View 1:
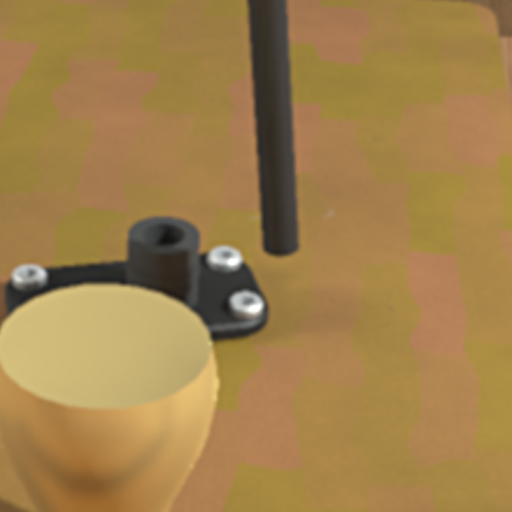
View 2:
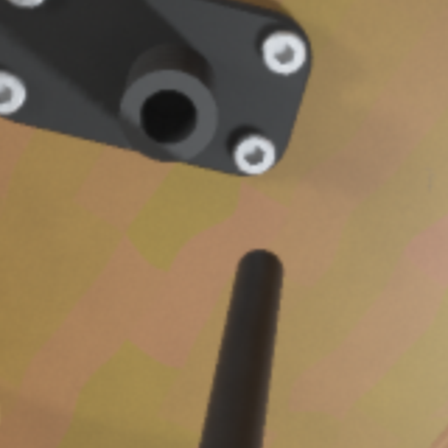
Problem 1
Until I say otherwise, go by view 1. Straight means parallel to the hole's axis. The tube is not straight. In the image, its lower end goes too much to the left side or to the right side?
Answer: right
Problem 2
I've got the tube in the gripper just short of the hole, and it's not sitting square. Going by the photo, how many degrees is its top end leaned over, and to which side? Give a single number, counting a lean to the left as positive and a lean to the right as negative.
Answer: 6°
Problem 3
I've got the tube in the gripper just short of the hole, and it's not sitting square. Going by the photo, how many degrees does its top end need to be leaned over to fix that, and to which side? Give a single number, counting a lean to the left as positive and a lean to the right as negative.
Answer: -6°
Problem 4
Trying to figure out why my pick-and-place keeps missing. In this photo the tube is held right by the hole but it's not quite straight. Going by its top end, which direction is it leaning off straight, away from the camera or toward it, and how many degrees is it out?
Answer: Toward the camera, 3°
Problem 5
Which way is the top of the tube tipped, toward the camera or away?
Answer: toward
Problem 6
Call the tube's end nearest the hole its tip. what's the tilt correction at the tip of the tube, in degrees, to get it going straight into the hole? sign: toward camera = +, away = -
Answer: +3°
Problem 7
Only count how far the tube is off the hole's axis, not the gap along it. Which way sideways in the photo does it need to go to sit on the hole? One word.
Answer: left
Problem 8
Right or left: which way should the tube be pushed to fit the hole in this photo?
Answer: It should be pushed to the left.
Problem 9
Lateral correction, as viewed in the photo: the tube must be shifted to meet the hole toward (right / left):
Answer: Left
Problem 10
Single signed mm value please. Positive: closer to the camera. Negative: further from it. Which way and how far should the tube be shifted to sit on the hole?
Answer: -13.0
